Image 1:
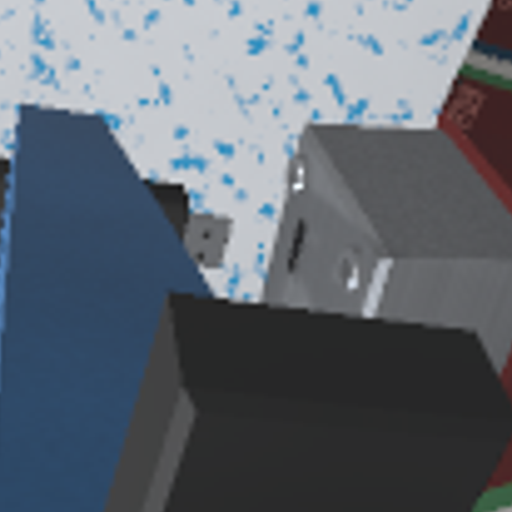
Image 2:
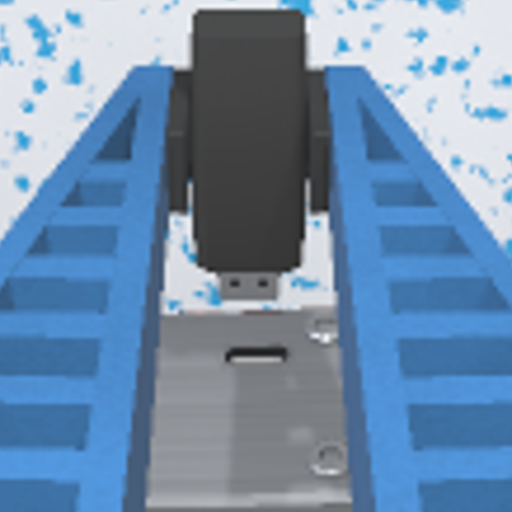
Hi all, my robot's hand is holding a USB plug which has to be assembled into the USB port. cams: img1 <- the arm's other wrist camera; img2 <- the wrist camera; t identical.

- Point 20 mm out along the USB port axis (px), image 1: (162, 244)
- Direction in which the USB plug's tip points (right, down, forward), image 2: [0.00, 0.87, 0.50]
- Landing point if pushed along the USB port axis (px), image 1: (294, 245)
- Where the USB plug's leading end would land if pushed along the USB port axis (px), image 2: (254, 350)
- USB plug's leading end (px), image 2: (248, 296)
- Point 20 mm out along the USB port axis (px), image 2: (245, 249)
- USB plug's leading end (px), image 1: (225, 243)
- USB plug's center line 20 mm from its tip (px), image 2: (248, 170)

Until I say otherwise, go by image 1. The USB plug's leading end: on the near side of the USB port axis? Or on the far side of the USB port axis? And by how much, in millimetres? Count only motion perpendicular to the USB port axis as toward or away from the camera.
Far side, 0.9 mm
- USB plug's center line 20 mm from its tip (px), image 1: (86, 223)

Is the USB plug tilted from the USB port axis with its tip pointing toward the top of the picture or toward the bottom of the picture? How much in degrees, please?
Down, 6.9 deg

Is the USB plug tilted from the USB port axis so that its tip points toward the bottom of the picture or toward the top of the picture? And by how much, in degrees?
Down, 6.9 deg
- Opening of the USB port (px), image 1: (296, 246)

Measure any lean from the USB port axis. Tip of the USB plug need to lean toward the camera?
No
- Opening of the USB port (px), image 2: (256, 355)
